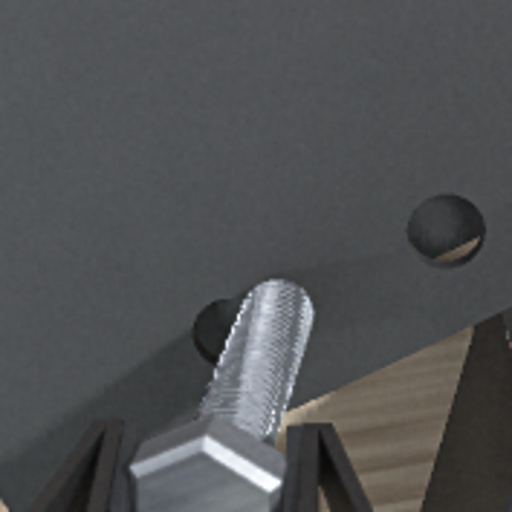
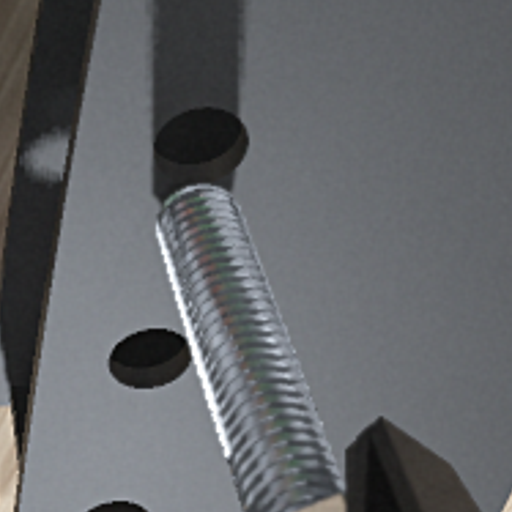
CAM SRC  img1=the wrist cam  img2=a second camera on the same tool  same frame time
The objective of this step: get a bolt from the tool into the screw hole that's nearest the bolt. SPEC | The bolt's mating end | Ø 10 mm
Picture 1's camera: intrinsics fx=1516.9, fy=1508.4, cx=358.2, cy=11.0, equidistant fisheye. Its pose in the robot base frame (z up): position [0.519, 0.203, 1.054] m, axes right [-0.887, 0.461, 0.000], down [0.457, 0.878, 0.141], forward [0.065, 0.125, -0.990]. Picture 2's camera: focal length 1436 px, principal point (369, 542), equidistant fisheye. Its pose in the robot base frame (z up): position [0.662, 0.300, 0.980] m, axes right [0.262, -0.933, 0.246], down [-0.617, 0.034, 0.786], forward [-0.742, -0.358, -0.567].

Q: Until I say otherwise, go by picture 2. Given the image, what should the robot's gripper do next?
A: Swing the bolt's back end 3° to the left and 4° away from the viewer, pivoting on its leading end. Move the bolt 2.5 mm to the right and 7.9 mm toward the viewer. Then slide it straight in.
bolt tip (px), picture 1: (279, 311)
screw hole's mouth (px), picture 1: (230, 334)
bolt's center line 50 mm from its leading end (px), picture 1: (219, 472)
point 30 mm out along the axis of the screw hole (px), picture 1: (211, 418)
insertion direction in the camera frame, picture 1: [0.00, -0.14, 0.99]
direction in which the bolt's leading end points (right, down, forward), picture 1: [0.08, -0.17, 0.98]
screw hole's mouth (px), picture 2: (201, 146)
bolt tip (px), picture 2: (197, 216)
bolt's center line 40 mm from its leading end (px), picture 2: (280, 458)
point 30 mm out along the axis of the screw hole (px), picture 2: (252, 331)
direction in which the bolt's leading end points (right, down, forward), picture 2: [-0.28, -0.73, 0.62]
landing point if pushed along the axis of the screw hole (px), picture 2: (193, 203)
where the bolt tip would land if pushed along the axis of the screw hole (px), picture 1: (279, 305)
